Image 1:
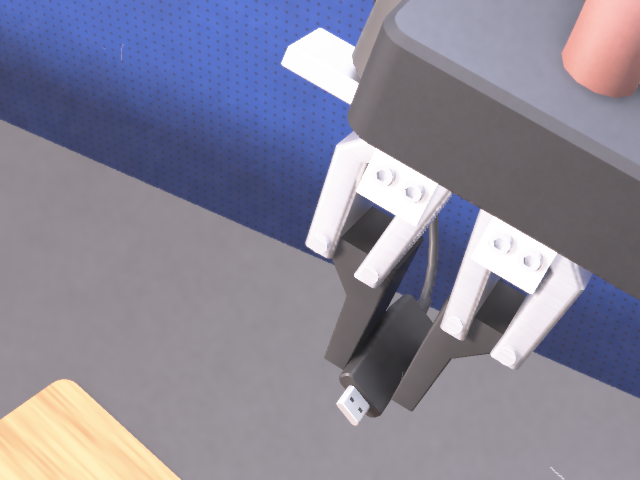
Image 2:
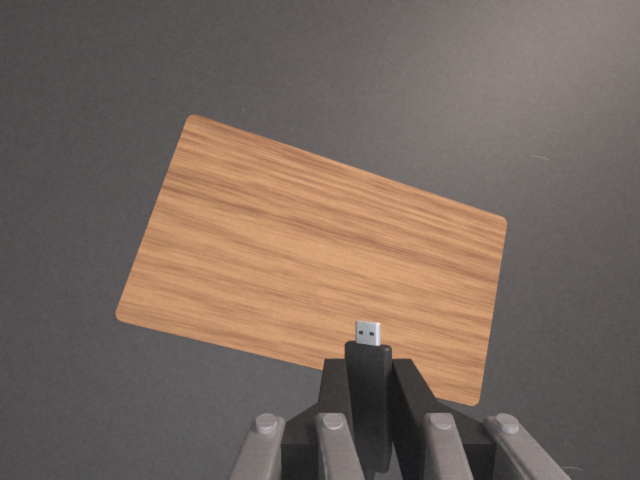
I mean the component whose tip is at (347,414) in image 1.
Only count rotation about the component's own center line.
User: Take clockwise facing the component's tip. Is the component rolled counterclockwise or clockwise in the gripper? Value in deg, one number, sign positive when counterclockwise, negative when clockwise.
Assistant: -30

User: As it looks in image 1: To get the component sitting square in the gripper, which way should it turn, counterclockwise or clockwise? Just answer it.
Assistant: Counterclockwise

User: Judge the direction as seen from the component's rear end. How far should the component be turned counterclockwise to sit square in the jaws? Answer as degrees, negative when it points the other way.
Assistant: -30

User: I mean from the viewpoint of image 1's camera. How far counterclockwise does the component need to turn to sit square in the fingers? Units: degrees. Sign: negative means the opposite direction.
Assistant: 30
